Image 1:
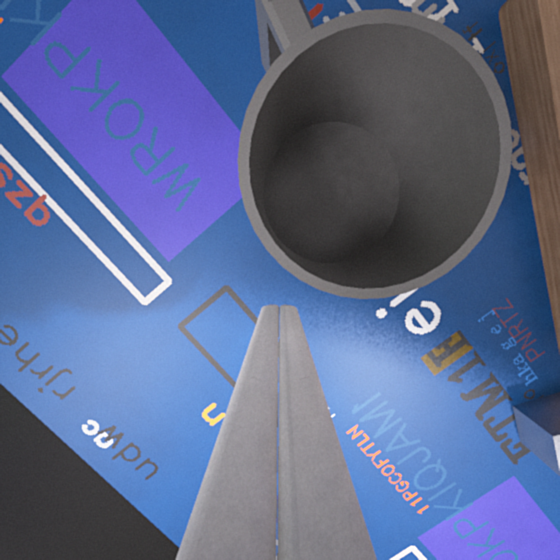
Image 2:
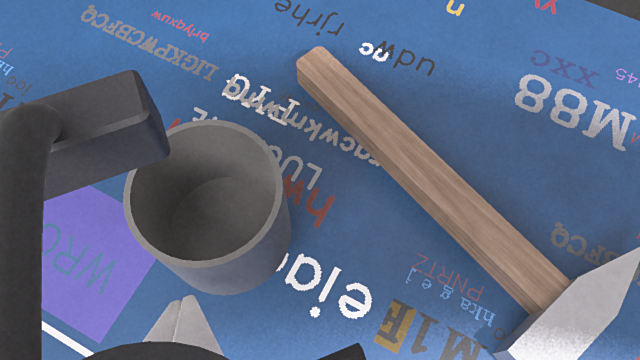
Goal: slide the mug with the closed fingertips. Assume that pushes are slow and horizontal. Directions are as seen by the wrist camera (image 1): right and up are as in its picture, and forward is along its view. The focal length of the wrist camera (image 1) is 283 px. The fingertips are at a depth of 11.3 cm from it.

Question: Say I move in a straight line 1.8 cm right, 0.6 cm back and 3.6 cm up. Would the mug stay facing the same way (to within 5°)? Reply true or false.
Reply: true

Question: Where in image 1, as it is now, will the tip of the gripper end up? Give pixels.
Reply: [325, 219]

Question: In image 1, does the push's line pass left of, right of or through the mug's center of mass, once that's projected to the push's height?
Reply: Through it

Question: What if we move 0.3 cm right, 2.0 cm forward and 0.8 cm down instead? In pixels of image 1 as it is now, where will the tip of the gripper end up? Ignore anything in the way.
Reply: [286, 326]

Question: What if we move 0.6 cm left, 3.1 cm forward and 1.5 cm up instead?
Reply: [268, 276]

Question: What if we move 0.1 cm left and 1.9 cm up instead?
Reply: [276, 265]

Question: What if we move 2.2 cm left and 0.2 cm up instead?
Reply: [223, 308]

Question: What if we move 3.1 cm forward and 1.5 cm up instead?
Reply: [279, 275]

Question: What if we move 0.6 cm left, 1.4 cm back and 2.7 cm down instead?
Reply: [261, 394]

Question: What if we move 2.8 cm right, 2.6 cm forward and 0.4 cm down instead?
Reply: [335, 314]

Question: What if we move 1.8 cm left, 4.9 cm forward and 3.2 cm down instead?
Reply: [247, 359]
